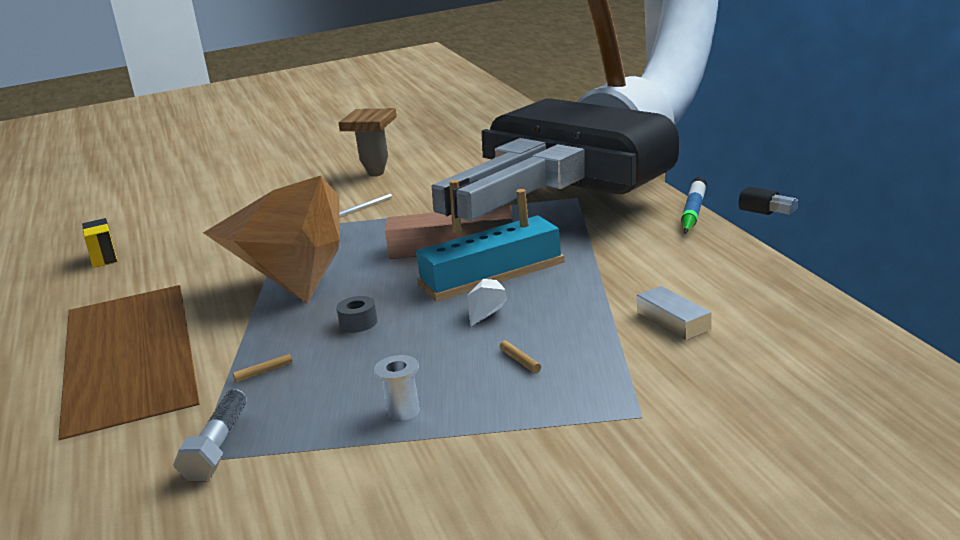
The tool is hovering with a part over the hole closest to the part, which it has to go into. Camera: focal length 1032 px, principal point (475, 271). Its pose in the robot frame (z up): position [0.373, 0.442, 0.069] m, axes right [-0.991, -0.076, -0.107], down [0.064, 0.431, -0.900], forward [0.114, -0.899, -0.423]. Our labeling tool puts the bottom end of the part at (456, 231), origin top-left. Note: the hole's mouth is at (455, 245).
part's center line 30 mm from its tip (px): (454, 186)
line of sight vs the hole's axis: 67°
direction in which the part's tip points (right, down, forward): [0.05, 0.92, 0.39]
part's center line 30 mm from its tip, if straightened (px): (451, 186)
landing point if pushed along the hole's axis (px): (458, 243)
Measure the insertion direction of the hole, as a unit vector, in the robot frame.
[0.00, 0.00, -1.00]
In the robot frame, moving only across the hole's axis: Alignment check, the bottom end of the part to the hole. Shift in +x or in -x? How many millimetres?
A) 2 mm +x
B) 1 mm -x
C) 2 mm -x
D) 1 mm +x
A
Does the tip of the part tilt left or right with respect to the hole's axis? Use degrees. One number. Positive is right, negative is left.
-3
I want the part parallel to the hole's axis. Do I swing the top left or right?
left
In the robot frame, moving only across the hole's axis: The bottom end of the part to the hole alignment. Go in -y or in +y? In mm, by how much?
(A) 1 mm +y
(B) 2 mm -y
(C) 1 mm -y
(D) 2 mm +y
D
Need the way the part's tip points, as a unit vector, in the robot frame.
[0.05, 0.04, -1.00]
